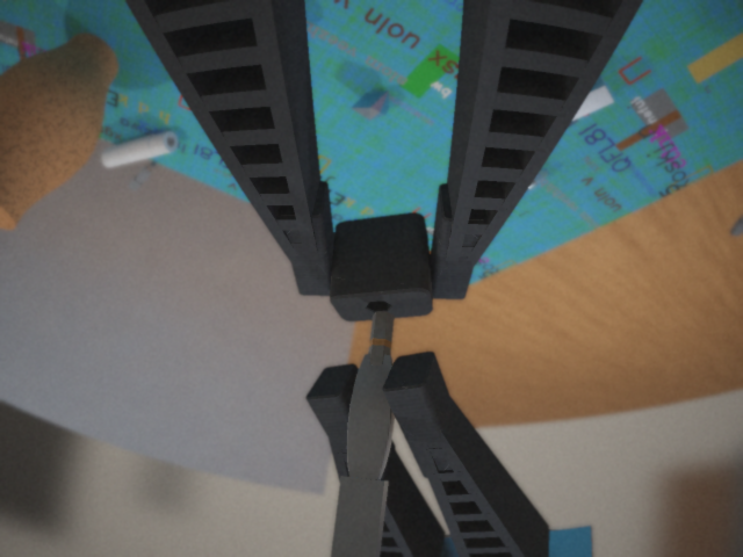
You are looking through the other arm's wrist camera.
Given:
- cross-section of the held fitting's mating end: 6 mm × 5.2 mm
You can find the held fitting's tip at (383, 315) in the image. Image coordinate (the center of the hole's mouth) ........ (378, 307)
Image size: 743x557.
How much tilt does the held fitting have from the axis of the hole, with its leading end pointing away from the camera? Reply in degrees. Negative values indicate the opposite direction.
-4

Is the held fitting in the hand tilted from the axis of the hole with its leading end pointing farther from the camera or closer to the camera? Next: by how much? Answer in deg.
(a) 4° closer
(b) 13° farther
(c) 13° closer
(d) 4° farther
a

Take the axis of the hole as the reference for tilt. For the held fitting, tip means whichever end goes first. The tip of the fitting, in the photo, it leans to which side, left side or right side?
right

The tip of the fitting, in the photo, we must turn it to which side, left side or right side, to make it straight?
left

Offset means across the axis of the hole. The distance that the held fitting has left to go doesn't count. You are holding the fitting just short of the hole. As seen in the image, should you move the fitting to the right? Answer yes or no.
No

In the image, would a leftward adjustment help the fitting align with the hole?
Yes

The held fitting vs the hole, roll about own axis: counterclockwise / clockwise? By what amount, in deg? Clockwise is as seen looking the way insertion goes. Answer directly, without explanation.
Clockwise, 1°

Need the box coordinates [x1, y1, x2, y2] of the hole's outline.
[366, 301, 391, 312]

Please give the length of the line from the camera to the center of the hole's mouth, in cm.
11.0 cm

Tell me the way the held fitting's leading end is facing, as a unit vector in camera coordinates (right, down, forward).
[0.11, -0.89, 0.44]

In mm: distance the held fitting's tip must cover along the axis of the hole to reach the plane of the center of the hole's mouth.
2.5 mm

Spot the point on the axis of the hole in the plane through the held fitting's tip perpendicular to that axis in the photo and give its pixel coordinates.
(378, 315)

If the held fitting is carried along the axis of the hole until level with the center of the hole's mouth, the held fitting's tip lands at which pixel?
(383, 306)
